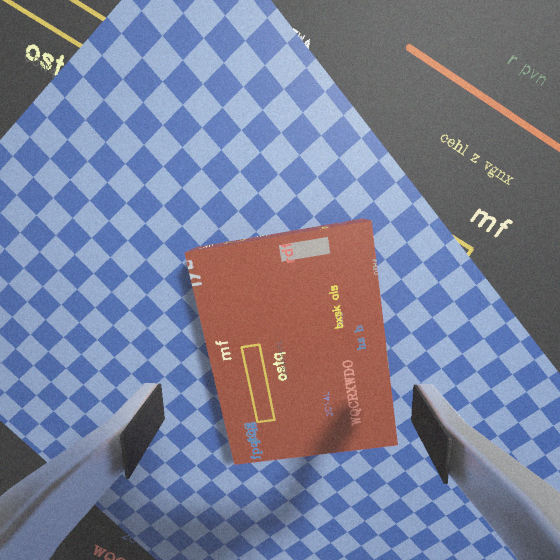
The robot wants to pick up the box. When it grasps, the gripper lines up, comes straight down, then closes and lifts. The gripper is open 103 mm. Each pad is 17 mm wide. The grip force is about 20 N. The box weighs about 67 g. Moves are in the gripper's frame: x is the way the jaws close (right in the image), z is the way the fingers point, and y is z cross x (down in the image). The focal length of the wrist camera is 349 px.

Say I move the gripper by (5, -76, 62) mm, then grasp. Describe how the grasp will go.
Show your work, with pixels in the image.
Open fingertips: (200, 212) and (391, 208)
Their height above the table: 6 mm
Way in: clear.
The fingers overlap it by 16 mm from their tips.
They meet a corner or a slope.
That's too steep for friction to hold.
Answer: It slips out as the fingers close.

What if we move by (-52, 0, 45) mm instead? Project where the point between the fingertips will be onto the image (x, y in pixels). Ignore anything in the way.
(192, 355)

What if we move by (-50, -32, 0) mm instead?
(159, 329)

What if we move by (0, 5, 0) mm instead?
(285, 413)

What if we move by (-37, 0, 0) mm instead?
(197, 401)

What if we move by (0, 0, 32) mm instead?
(287, 366)

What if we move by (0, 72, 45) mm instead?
(289, 469)

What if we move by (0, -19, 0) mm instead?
(284, 359)

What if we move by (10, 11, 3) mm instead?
(309, 421)
